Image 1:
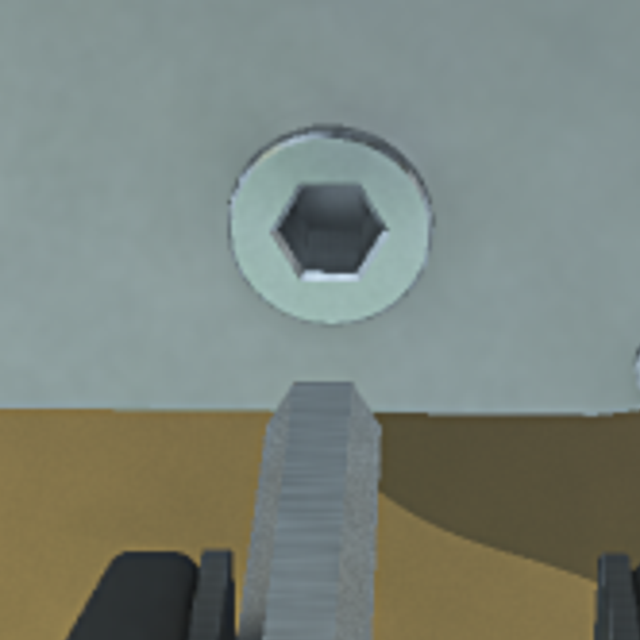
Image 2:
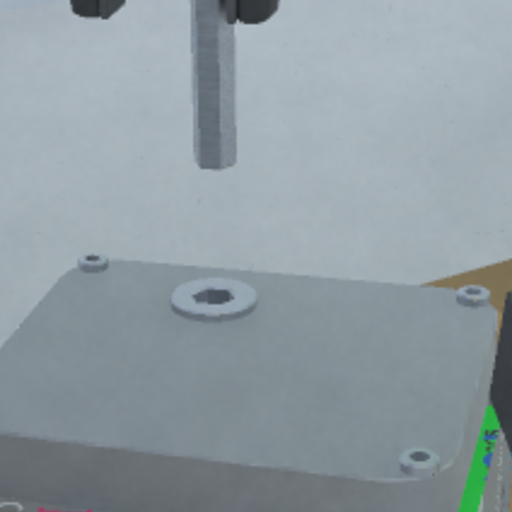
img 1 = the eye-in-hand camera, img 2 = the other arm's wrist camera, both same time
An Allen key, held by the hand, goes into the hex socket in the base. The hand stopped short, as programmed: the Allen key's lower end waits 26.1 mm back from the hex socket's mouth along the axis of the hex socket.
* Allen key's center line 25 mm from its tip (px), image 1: (308, 594)
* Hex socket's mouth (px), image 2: (213, 294)
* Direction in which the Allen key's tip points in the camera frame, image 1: [0.00, -0.51, 0.86]
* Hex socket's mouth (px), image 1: (329, 232)
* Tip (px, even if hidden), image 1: (324, 423)
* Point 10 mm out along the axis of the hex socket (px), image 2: (212, 248)
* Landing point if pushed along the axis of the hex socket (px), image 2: (217, 284)
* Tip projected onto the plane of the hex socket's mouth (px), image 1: (336, 286)
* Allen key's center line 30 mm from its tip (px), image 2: (212, 15)
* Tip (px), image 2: (215, 164)

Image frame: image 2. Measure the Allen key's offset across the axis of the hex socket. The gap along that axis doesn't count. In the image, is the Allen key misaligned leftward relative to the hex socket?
No

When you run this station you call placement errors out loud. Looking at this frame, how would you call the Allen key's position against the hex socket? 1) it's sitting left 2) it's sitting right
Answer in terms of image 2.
2
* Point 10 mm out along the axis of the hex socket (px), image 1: (325, 279)

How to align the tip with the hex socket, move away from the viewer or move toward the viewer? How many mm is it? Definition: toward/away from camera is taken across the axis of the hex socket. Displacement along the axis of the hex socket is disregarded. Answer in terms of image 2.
Toward, 4.9 mm

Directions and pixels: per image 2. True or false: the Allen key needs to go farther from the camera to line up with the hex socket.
False

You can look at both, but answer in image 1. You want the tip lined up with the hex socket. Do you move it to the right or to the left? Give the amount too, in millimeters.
Left, 1.0 mm

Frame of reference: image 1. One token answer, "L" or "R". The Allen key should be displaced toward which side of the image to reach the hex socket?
L
